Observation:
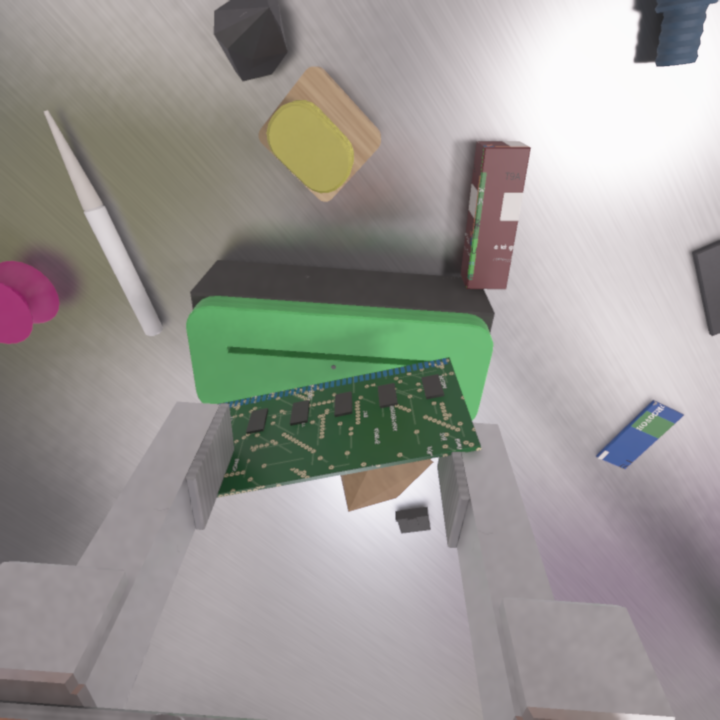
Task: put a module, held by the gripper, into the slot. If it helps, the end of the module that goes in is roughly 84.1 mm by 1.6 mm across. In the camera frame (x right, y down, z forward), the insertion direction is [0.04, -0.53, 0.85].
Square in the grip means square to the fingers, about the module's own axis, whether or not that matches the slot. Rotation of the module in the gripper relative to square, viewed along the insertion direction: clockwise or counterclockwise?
Counterclockwise

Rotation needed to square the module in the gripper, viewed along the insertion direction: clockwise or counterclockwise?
Clockwise

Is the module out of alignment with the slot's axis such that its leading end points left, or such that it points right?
left

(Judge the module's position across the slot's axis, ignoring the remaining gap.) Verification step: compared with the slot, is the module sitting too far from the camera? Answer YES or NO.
NO

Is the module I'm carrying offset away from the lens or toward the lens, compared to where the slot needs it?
It's offset toward the lens.

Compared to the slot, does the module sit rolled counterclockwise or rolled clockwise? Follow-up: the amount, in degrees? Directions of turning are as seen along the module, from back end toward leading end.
16 deg counterclockwise

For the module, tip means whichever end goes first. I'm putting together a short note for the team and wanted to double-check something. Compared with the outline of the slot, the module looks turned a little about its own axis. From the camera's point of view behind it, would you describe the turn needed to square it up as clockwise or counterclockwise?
Clockwise
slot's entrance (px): [333, 357]
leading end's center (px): [327, 383]
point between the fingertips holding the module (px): [336, 435]
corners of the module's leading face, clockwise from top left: [215, 403], [443, 357], [444, 361], [217, 407]
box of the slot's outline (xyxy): [228, 346, 439, 367]
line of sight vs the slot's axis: 32 deg
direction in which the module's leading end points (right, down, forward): [-0.02, -0.53, 0.85]
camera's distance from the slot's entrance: 18.8 cm
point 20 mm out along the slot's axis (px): [329, 386]
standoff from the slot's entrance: 27.7 mm
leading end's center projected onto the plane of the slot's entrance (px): [334, 342]
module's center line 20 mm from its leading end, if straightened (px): [320, 420]
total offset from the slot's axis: 6.7 mm
